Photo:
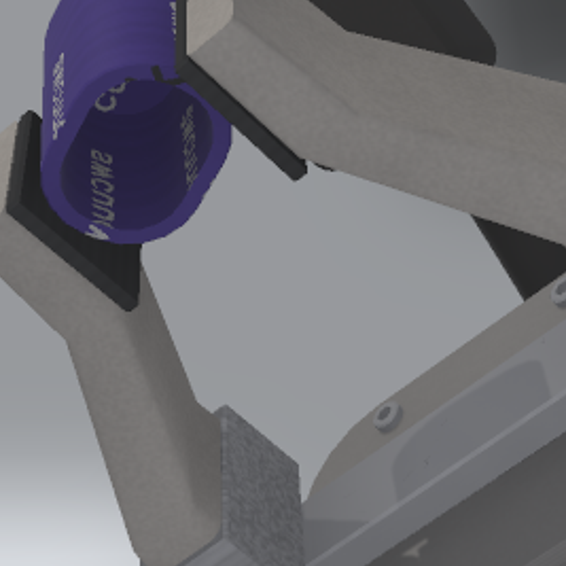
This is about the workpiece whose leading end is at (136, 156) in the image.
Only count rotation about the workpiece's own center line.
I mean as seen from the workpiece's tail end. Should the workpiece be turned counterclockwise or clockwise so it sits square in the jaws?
Counterclockwise
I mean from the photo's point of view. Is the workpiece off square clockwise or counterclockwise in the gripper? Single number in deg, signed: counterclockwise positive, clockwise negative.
20
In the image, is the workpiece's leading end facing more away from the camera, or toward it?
Toward
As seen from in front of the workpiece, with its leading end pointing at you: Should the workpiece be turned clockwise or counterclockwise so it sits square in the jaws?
Clockwise
